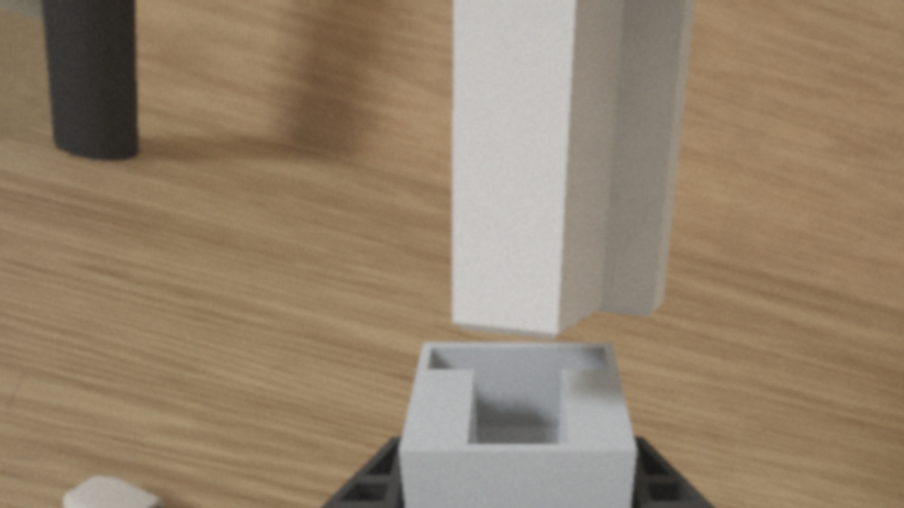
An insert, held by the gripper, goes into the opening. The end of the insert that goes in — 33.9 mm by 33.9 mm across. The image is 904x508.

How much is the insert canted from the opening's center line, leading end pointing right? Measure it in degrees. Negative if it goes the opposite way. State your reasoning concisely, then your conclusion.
Leading end at (540, 316)
30 mm back along its center line: (550, 114)
If it were straight, that would be at (544, 118)
The difference has a component of 6.5 px right
At about 6.92 px/mm, that's 6.5 / 6.92 = 0.9 mm
Its rear end leans asin(0.9 / 30) = 2° that way, so its leading end points left
So: -2
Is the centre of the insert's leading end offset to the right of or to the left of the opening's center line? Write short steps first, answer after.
Leading end at (540, 316), opening at (517, 390)
Gap along the axis ≈ 16.2 mm
Pushed straight in, it lands at (539, 401)
Its miss has a component of 21.4 px right
Scale that way ≈ 5.62 px/mm
Offset = 21.4 / 5.62 = 3.8 mm
So: right
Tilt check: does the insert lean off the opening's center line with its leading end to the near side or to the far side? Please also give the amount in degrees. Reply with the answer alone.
near side, 14°
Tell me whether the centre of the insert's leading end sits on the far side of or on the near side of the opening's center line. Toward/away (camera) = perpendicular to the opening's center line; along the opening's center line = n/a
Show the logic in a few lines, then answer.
Leading end at (540, 316), opening at (517, 390)
Gap along the axis ≈ 16.2 mm
Pushed straight in, it lands at (539, 401)
Its miss has a component of 10.4 px to the near side
Scale that way ≈ 2.87 px/mm
Offset = 10.4 / 2.87 = 3.6 mm
So: near side
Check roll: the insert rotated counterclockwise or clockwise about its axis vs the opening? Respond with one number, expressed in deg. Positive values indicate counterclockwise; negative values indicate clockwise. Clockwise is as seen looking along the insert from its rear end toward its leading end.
-20
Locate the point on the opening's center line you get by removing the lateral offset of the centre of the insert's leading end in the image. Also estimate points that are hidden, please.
(517, 306)
